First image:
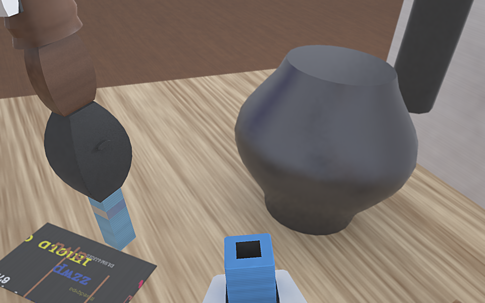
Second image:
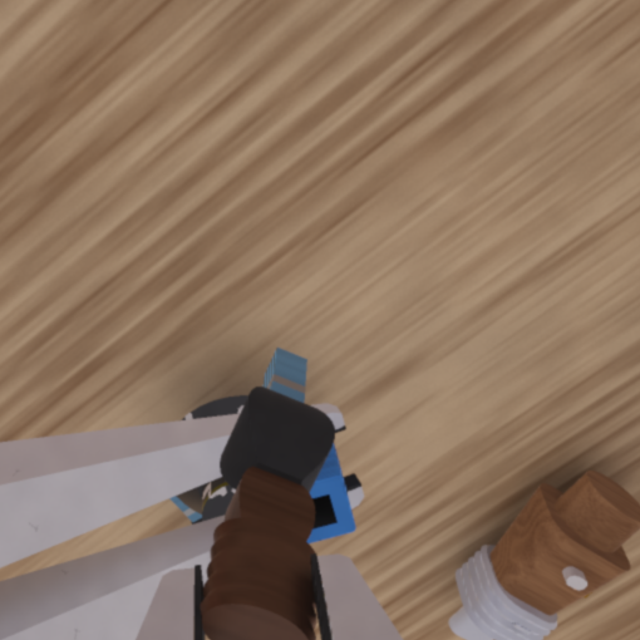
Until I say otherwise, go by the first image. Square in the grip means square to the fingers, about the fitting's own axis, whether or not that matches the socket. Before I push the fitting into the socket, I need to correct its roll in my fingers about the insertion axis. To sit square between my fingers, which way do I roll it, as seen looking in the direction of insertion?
Counterclockwise

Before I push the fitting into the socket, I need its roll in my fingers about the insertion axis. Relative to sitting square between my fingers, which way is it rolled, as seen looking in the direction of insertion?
Clockwise

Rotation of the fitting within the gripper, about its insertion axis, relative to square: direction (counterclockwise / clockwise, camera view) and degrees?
clockwise, 27°

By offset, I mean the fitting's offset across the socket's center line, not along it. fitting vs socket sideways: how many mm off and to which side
29.4 mm, left

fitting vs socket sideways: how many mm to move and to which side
29.4 mm, right

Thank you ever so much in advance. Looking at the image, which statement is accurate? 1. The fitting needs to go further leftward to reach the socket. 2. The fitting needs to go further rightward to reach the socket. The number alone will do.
2

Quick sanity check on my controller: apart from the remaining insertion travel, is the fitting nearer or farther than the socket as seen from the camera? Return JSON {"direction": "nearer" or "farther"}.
{"direction": "farther"}

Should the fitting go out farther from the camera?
No

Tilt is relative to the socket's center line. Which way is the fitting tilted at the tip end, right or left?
Right

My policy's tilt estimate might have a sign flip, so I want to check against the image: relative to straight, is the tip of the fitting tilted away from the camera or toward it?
The tip is tilted away from the camera.

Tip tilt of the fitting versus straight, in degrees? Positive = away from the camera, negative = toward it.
+7°

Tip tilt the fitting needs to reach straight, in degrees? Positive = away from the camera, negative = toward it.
-7°
